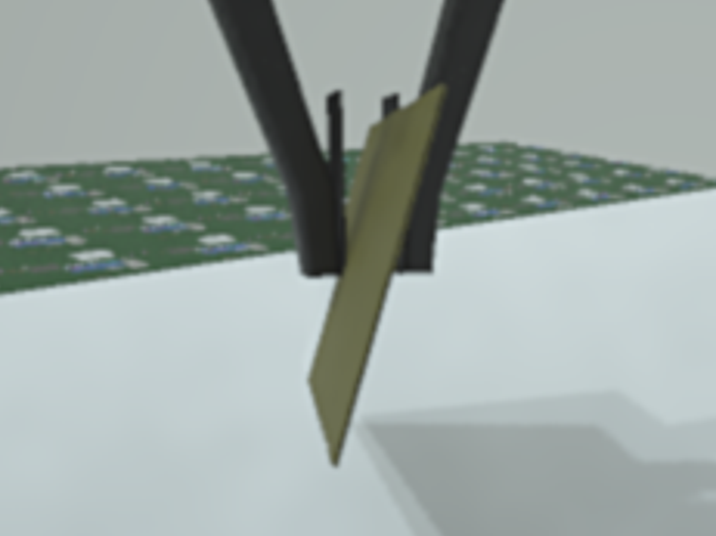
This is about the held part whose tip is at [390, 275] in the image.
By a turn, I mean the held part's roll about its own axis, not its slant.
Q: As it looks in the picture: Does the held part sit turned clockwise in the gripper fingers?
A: Yes

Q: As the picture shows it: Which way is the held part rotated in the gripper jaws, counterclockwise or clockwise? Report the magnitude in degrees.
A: Clockwise, 16.8°

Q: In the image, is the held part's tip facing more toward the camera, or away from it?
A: Toward

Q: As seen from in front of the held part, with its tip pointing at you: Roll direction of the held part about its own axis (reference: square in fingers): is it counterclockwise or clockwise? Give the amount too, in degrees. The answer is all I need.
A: Clockwise, 16.8°

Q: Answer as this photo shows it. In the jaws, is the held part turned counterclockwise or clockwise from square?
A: Clockwise
